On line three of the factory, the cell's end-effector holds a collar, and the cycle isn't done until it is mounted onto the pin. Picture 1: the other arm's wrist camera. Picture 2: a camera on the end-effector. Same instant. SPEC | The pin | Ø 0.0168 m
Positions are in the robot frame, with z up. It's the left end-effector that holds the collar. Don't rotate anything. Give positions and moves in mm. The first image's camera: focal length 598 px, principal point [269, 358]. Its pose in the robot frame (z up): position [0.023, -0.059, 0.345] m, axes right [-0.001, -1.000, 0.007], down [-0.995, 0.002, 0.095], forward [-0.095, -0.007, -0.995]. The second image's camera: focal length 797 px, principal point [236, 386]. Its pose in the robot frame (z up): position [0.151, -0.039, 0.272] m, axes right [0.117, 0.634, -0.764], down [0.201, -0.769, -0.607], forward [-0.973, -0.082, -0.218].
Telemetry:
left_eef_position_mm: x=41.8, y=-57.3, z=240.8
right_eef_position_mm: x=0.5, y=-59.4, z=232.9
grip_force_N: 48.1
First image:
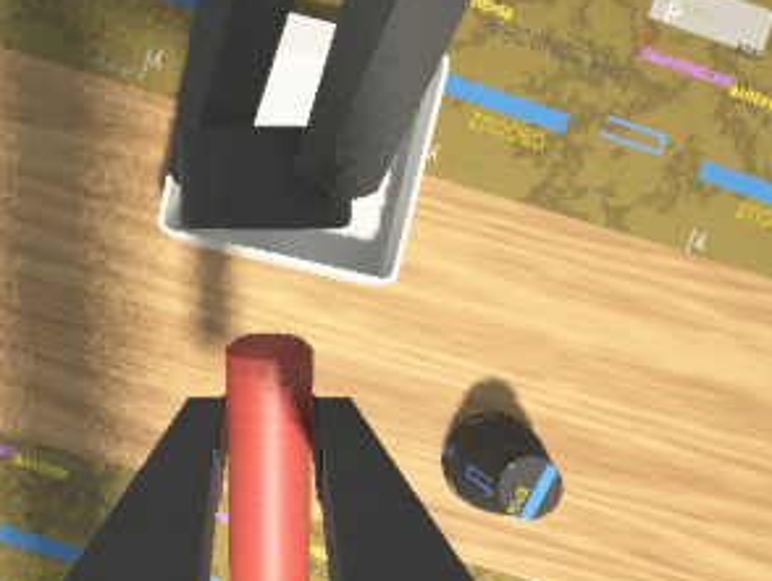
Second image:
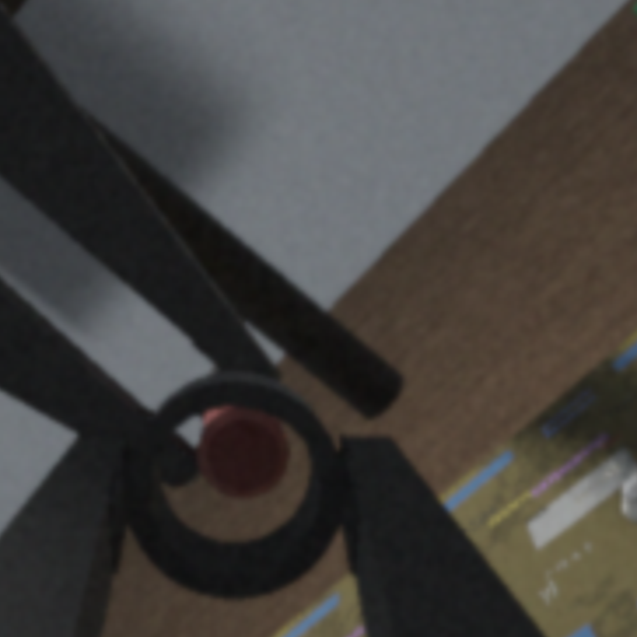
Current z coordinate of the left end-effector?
240.8 mm
